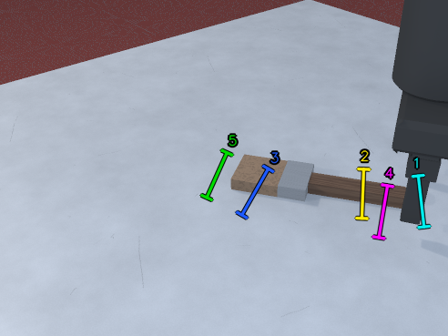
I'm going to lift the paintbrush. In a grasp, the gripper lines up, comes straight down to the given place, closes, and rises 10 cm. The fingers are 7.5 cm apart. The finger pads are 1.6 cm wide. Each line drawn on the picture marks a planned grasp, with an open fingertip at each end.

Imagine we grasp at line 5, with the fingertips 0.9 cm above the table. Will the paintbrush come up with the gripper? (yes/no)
no
